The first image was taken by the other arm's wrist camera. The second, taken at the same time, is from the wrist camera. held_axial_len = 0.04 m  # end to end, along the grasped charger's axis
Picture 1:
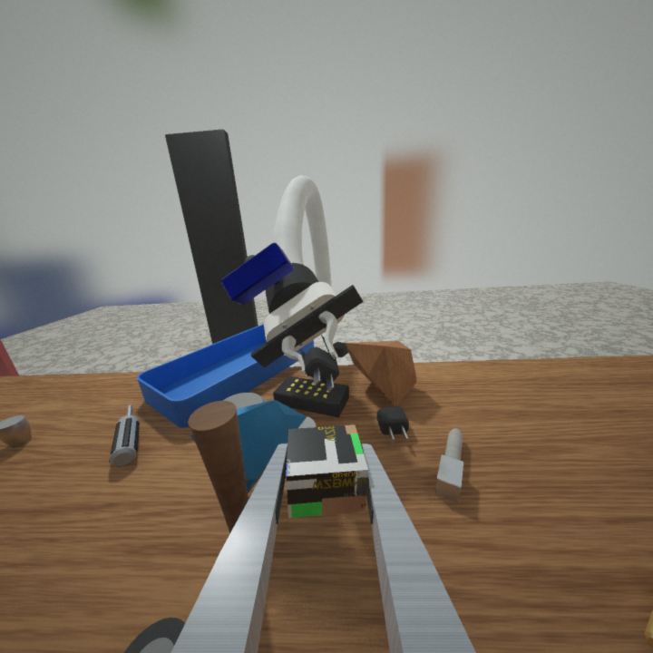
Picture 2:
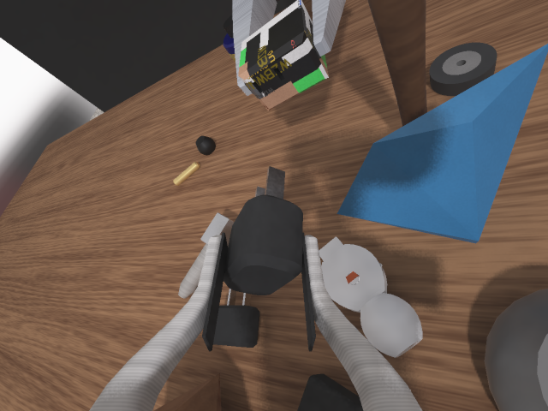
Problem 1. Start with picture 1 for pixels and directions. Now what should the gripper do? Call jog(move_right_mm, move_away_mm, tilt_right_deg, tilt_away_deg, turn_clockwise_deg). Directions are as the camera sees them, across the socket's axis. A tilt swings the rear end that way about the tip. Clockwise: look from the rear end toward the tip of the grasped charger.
jog(0.3, -2.3, -1, 7, 33)
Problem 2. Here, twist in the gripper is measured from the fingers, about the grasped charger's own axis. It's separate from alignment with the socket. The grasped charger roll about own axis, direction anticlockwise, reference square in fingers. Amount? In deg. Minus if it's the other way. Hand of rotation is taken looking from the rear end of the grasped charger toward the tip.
-22.9
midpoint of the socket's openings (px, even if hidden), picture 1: (333, 436)
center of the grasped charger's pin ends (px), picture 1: (324, 386)
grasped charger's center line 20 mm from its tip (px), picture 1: (322, 371)
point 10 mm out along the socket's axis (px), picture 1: (331, 424)
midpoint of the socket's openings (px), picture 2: (268, 81)
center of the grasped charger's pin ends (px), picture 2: (270, 179)
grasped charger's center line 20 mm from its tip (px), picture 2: (265, 224)
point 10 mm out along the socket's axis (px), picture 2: (268, 94)
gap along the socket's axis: 57.4 mm
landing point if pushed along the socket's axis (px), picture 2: (271, 84)
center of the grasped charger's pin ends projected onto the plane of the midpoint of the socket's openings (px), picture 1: (333, 439)
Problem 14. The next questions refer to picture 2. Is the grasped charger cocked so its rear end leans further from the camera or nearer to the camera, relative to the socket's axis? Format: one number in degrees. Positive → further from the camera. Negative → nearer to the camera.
-5.8
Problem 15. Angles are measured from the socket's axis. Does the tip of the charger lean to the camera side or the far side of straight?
It leans to the far side, by 5.8°.
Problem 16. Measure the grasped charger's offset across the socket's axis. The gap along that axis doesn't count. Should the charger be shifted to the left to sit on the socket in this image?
Yes
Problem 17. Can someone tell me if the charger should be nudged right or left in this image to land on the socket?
It should be nudged left.
